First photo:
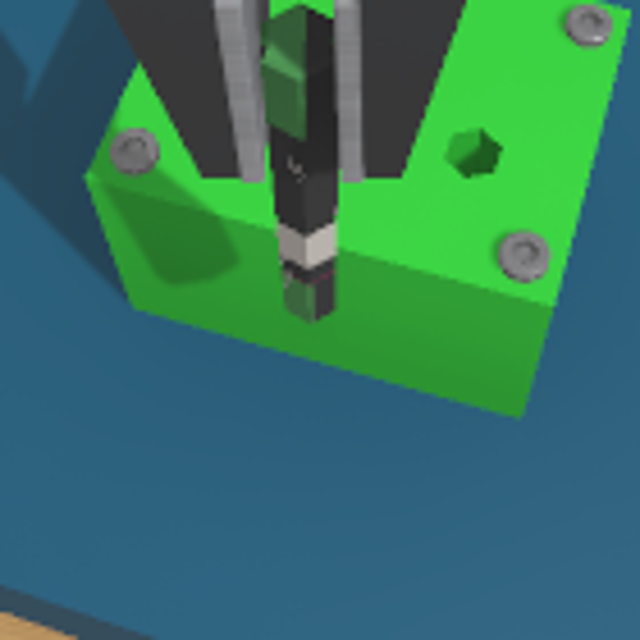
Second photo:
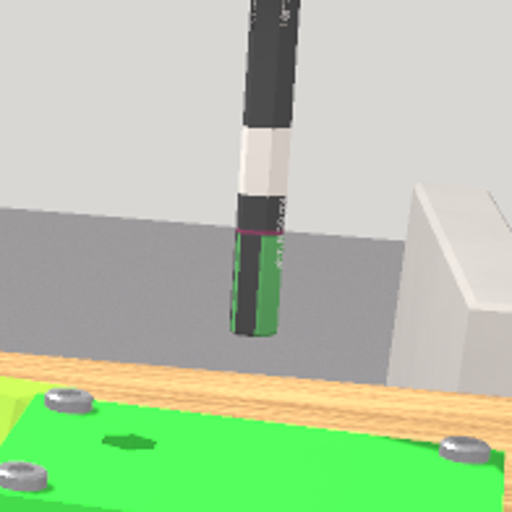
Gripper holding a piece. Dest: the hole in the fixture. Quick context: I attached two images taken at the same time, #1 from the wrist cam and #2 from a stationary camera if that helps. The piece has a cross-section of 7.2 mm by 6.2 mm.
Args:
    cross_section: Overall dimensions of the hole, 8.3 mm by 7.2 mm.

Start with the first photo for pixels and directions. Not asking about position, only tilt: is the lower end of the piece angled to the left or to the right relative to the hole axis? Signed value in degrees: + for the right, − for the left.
-1.7
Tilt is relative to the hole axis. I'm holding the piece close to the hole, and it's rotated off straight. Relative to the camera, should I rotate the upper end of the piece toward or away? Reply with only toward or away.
away
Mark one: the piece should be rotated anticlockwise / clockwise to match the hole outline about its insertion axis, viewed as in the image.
clockwise
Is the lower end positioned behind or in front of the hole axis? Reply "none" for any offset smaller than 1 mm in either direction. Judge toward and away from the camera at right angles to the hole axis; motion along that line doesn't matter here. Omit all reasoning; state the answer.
In front
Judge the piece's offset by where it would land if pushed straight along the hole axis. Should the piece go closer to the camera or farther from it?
Farther
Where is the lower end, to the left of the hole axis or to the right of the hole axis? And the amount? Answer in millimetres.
20.3 mm left
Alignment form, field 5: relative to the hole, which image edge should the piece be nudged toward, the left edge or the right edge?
Right edge
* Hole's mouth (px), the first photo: (473, 153)
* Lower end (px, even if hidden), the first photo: (311, 297)
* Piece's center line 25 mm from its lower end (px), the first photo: (307, 221)
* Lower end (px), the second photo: (252, 334)
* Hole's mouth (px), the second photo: (129, 442)
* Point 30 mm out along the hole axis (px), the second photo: (152, 226)
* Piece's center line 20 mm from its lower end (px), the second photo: (262, 195)
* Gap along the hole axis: 9.4 mm
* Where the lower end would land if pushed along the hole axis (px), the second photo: (245, 396)
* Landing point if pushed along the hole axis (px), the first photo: (313, 328)
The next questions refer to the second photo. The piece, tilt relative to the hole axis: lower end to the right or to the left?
Right
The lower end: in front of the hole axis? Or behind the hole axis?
Behind
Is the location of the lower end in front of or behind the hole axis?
Behind
